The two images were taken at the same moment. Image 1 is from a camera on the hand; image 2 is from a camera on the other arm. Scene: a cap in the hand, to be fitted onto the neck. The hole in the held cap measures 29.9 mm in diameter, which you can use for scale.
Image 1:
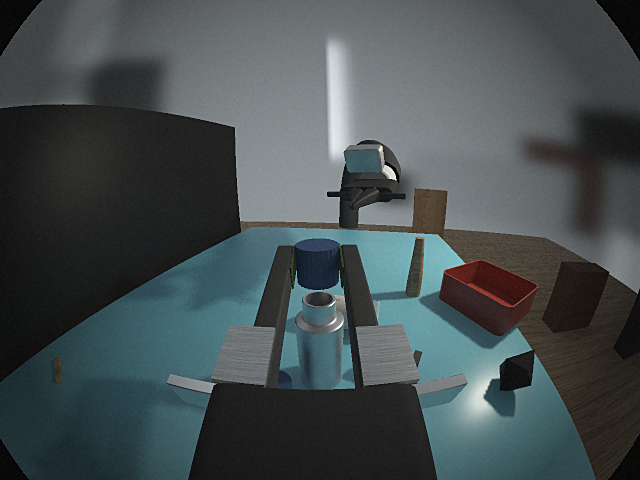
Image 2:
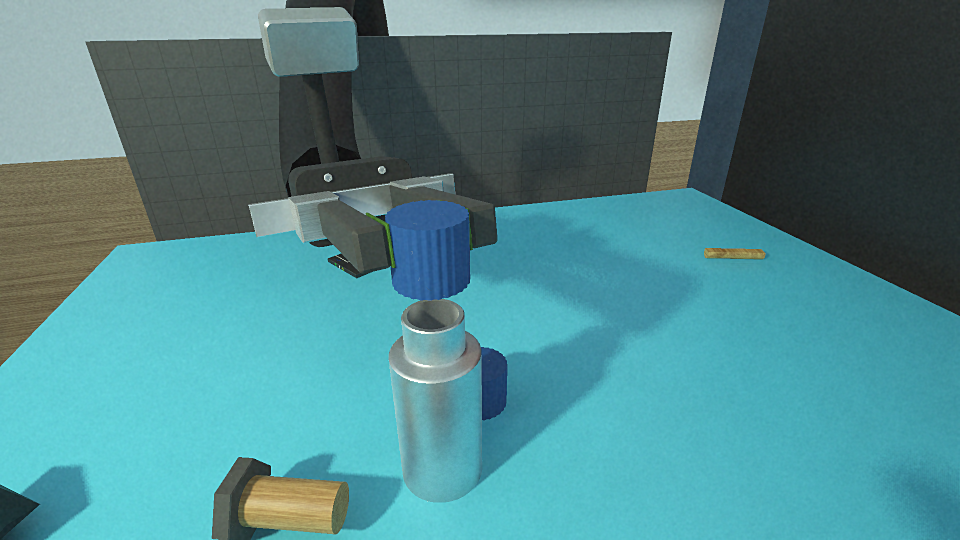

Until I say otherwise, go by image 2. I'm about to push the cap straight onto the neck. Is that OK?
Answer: Yes. It's lined up and straight, so slide it straight on.
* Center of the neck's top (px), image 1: [318, 298]
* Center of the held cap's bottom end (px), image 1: [318, 280]
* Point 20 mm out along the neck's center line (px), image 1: [318, 277]
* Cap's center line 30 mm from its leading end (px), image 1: [317, 245]
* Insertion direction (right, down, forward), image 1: [0.02, 0.95, 0.31]
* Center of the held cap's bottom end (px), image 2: [431, 280]
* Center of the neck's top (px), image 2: [432, 314]
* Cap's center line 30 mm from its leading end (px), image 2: [427, 216]
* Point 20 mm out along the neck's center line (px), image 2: [430, 275]
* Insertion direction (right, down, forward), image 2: [0.01, 0.88, 0.47]
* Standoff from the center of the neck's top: 17.7 mm
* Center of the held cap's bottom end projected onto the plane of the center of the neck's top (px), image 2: [433, 314]
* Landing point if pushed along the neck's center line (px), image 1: [318, 298]
